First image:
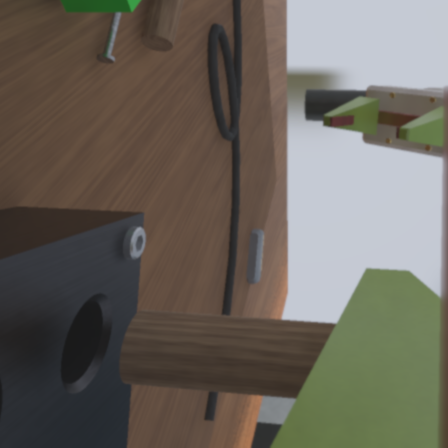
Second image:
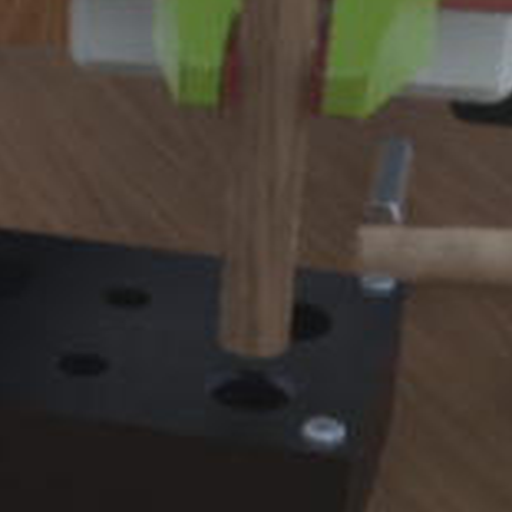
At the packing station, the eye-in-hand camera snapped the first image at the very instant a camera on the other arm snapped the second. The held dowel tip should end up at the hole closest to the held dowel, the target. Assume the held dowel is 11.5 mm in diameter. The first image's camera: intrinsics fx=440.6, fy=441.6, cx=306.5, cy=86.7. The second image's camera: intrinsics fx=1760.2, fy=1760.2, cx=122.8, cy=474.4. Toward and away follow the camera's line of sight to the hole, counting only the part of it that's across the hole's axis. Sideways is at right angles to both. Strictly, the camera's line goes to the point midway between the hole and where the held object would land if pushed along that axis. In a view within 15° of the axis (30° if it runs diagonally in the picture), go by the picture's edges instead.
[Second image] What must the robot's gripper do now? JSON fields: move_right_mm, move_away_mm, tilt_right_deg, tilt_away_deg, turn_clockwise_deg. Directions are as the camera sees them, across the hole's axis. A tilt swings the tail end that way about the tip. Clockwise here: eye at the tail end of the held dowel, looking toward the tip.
{"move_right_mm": 0.1, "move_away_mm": 0.0, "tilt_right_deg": 0, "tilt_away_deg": 0, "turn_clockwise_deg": 0}
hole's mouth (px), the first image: (89, 341)
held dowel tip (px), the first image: (136, 345)
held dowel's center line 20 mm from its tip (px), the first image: (245, 354)
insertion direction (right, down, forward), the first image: [-0.99, -0.02, 0.10]
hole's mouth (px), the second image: (250, 389)
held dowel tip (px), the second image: (253, 341)
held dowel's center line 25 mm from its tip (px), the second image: (264, 199)
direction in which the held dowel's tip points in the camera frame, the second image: [-0.03, 0.87, 0.50]
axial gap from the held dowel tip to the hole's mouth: 8.9 mm
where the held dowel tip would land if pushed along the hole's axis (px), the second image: (249, 389)
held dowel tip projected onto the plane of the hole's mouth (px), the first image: (89, 341)
